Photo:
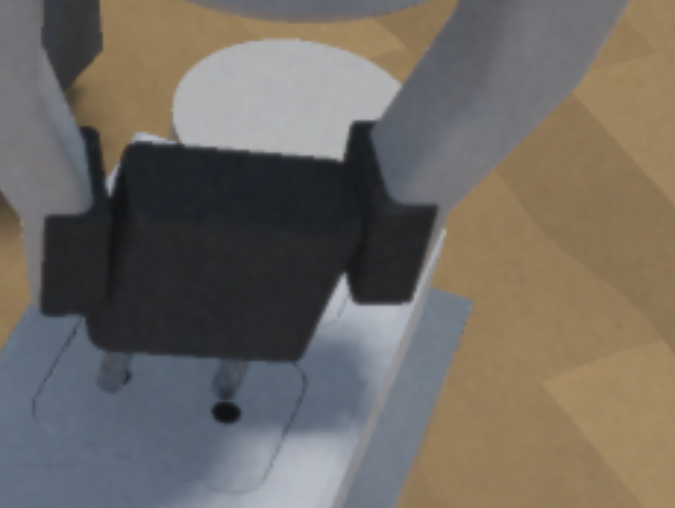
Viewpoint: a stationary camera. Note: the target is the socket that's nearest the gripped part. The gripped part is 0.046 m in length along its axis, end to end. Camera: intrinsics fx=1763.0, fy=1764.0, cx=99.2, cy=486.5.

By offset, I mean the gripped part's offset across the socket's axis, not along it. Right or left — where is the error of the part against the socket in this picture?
Left

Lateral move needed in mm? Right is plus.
0.9 mm

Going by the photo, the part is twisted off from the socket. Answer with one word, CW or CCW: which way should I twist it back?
CW

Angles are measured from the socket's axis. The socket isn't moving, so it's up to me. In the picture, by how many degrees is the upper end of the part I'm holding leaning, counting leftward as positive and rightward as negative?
-9°

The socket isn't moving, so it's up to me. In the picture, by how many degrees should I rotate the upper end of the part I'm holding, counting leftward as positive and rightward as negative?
9°

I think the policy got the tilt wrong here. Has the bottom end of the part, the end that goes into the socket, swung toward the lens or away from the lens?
away

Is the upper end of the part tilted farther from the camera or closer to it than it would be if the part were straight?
closer
